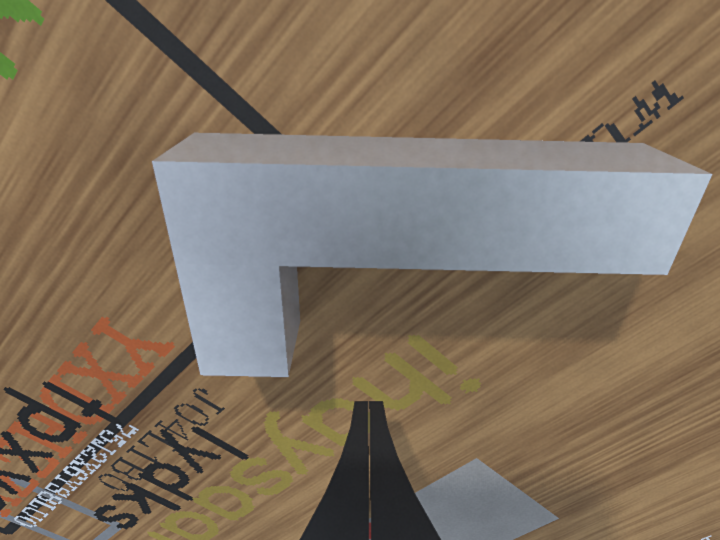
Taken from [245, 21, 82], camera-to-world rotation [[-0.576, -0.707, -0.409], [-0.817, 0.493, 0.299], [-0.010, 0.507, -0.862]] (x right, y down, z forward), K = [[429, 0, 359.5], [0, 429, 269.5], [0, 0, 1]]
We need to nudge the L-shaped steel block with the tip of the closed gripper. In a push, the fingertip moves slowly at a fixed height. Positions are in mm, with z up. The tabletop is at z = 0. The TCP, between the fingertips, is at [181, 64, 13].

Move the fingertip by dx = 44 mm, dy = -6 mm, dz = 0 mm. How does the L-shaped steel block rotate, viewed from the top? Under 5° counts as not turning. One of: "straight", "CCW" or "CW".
CW

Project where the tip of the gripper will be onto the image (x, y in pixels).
[261, 258]

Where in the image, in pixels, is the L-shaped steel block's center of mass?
[375, 225]
